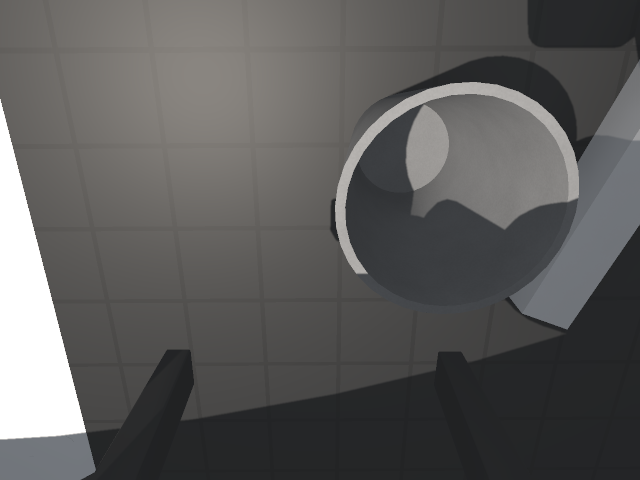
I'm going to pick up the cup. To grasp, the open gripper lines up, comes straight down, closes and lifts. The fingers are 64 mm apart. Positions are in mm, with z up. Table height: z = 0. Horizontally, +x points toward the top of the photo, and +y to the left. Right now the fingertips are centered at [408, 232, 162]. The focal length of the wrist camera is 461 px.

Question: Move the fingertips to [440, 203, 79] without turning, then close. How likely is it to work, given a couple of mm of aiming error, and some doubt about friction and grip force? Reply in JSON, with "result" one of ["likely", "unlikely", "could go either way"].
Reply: {"result": "likely"}

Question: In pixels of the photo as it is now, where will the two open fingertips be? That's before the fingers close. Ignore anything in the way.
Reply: [309, 171] and [467, 173]
